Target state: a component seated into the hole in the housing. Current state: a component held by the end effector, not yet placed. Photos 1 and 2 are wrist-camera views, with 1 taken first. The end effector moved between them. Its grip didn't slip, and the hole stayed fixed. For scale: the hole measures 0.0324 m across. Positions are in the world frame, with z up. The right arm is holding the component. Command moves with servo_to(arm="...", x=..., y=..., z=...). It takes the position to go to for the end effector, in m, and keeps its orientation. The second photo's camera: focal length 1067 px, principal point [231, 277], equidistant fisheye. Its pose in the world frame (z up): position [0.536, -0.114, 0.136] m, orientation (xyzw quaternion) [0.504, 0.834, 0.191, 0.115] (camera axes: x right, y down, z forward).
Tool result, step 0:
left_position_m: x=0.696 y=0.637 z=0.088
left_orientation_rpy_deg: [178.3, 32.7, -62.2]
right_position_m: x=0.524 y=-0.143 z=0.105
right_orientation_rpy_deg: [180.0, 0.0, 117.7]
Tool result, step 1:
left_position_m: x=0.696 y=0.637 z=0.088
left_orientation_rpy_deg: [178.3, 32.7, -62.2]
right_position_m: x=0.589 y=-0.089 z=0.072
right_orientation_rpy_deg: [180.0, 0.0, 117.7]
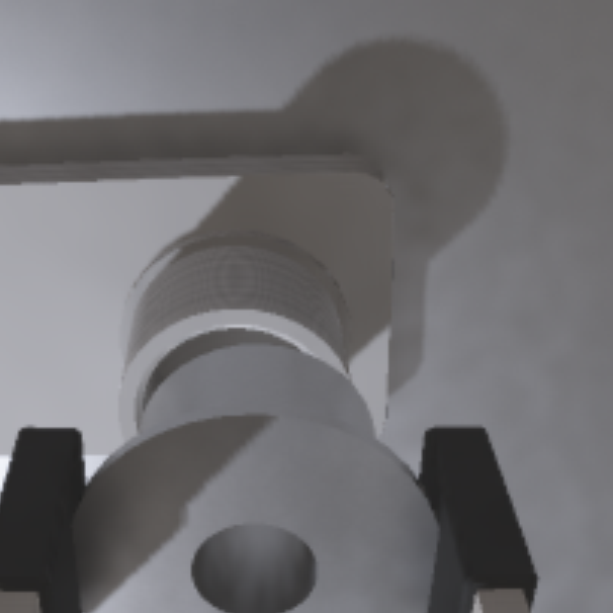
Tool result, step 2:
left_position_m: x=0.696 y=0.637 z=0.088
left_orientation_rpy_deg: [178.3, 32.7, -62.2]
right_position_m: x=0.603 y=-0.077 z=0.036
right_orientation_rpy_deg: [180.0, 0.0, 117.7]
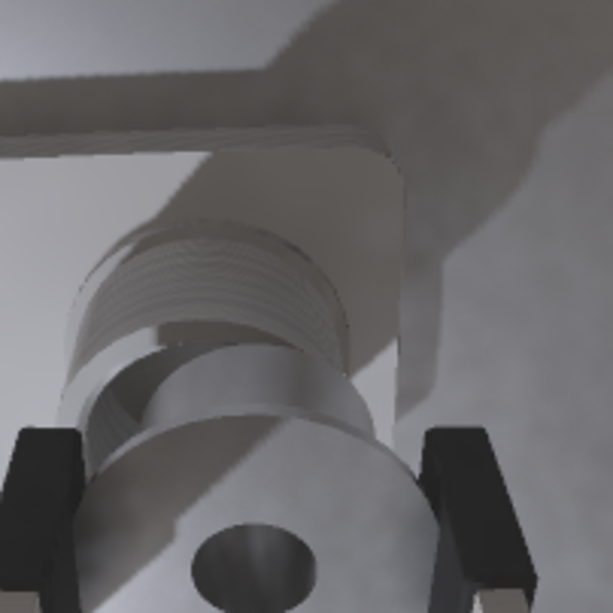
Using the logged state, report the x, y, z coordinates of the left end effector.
x=0.696 y=0.637 z=0.088
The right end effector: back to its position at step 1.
servo_to(arm="right", x=0.589, y=-0.089, z=0.072)
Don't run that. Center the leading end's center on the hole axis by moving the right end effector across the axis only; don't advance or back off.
servo_to(arm="right", x=0.611, y=-0.081, z=0.036)
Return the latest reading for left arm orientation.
[178.3, 32.7, -62.2]
